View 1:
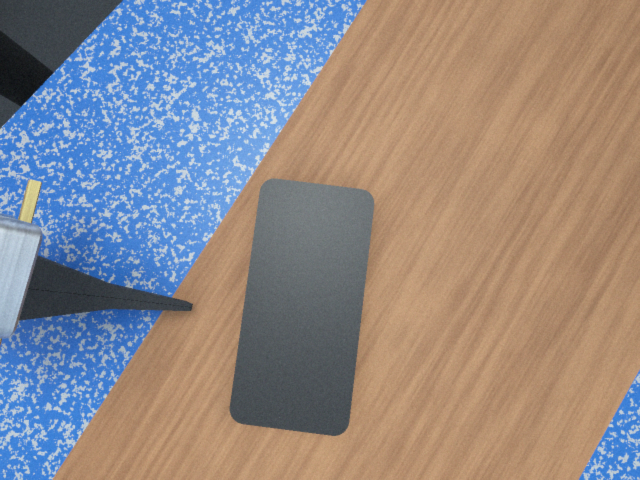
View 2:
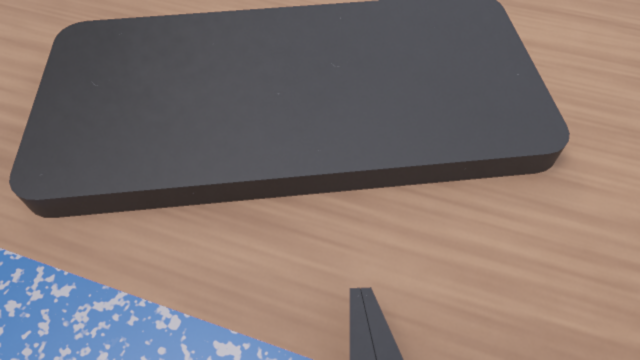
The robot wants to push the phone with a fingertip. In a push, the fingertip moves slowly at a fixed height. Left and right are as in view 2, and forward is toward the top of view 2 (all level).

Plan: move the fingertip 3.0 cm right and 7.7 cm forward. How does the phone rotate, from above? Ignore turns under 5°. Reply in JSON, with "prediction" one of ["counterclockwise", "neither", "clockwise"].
{"prediction": "counterclockwise"}

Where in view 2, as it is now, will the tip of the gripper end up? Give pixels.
(441, 74)

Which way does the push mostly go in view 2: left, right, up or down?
up

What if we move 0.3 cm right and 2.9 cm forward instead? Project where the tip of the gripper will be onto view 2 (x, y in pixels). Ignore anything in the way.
(364, 200)
